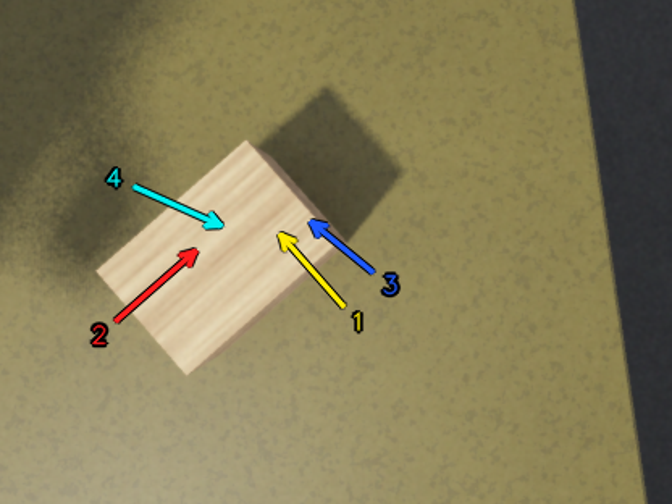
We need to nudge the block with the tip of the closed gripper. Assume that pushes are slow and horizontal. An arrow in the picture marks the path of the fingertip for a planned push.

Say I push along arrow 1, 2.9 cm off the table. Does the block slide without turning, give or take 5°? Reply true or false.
false
